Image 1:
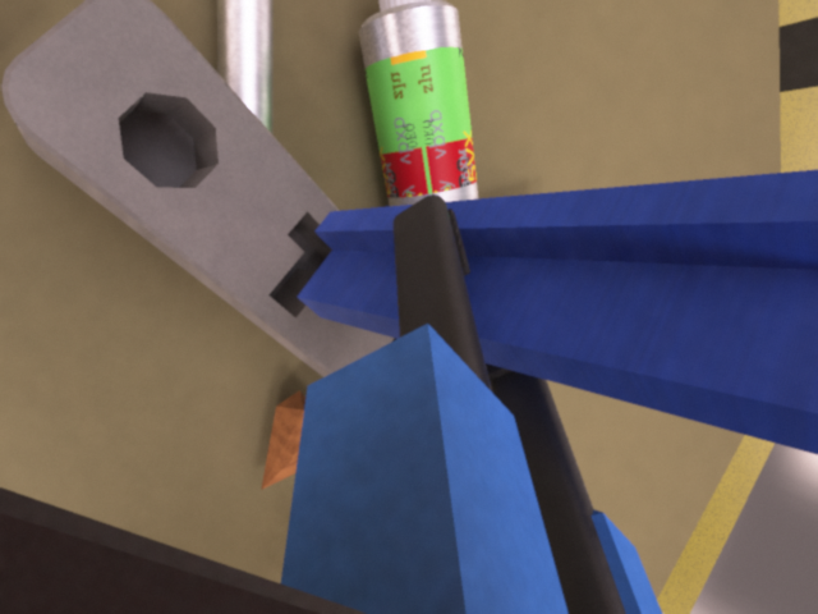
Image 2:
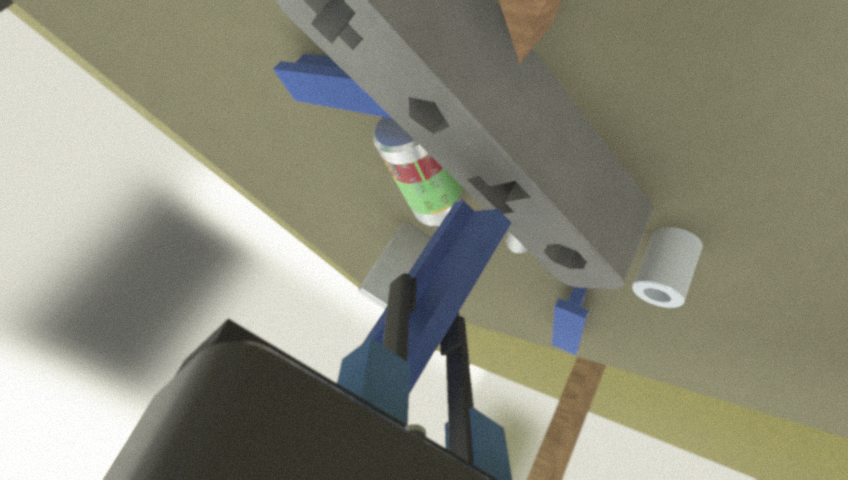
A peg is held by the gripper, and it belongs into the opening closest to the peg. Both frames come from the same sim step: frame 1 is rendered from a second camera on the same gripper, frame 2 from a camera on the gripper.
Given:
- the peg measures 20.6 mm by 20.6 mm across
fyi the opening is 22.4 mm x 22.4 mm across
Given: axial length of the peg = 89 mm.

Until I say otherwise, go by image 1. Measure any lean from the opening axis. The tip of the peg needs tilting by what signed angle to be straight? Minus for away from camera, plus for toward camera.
-2°
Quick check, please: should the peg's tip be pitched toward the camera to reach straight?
No
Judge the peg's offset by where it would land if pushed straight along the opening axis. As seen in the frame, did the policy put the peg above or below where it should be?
Above
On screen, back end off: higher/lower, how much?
Higher, 4°
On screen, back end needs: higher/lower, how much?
Lower, 4°
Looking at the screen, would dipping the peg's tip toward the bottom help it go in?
No
